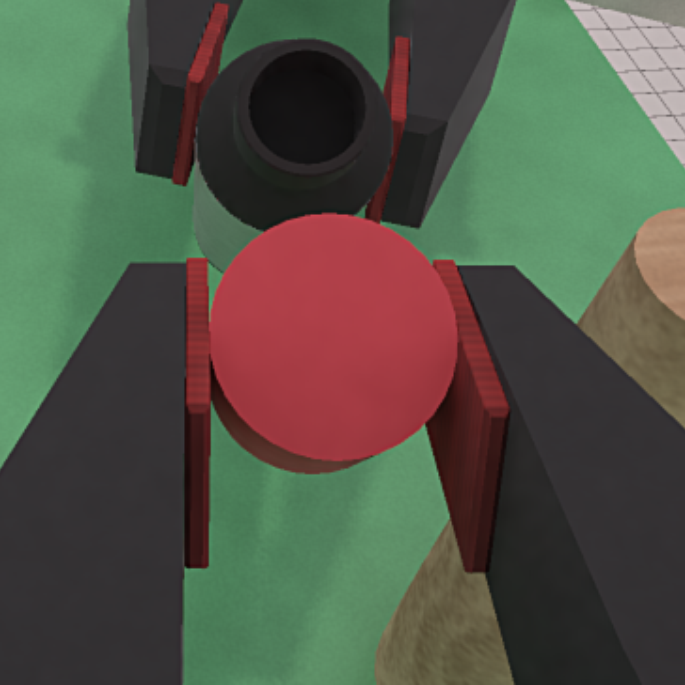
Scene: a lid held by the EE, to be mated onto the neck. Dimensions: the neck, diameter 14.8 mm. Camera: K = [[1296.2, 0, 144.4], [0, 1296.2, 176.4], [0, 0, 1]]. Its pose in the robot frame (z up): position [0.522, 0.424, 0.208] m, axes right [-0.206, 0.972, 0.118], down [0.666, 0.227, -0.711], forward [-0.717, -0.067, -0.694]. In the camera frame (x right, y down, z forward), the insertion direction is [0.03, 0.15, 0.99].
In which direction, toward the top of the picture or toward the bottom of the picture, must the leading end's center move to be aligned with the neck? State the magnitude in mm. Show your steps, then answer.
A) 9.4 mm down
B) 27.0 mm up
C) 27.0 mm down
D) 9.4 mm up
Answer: Leading end at [308, 368], neck at [307, 106]
Gap along the axis ≈ 1.9 mm
Pushed straight on, it lands at [307, 368]
Its miss has a component of 262.1 px toward the bottom of the picture
Scale that way ≈ 9.71 px/mm
Offset = 262.1 / 9.71 = 27.0 mm
So: B
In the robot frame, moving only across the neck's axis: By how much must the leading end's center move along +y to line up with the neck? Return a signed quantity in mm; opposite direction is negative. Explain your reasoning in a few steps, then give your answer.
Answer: Move right ≈ 0.5 mm, along [-0.18, 0.97, 0.14]
Move toward the bottom of the picture ≈ -27.0 mm, along [0.77, 0.23, -0.60]
y: 0.5 × 0.97 + -27.0 × 0.23 = -5.7 mm
So: -5.7
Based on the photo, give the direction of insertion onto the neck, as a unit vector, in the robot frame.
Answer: [-0.62, 0.00, -0.79]
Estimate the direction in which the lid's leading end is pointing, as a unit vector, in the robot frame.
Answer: [-0.52, 0.03, -0.85]
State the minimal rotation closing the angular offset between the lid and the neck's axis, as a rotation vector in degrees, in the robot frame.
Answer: [-1, 7, 1]
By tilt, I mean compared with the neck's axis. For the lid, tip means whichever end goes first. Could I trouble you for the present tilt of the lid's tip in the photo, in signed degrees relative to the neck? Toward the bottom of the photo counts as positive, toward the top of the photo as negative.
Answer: +7°
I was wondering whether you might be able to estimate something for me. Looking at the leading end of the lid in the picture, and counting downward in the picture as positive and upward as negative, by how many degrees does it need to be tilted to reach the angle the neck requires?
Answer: -7°
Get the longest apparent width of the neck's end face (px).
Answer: 143 px
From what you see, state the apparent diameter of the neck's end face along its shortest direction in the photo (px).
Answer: 138 px
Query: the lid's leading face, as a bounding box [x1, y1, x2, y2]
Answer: [205, 267, 412, 474]
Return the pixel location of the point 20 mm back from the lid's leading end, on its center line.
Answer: [329, 338]
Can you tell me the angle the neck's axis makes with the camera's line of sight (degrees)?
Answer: 13 degrees
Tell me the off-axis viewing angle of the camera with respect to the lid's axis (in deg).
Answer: 9 degrees
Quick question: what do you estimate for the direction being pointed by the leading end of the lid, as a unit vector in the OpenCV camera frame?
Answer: [0.03, 0.27, 0.96]
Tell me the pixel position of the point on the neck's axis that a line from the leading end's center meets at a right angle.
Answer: [308, 102]
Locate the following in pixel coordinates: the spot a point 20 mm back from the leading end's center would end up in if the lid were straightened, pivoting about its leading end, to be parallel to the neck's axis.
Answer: [330, 367]
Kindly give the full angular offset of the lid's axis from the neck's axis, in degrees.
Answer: 7 degrees
